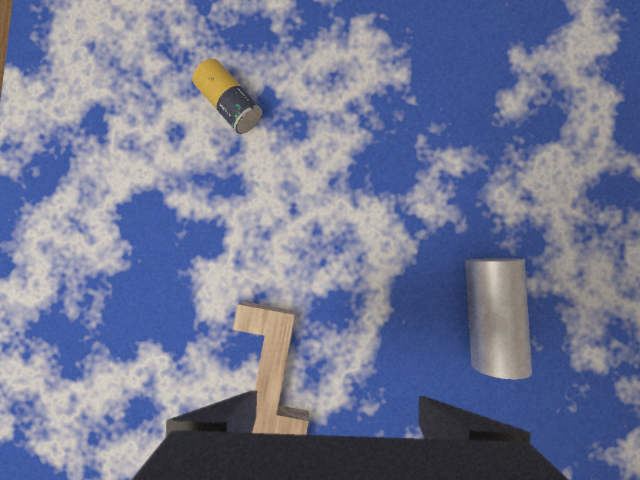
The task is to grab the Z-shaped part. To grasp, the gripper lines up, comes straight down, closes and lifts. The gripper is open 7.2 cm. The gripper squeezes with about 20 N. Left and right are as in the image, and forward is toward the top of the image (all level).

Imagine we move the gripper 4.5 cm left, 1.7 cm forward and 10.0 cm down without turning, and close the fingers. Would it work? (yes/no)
yes
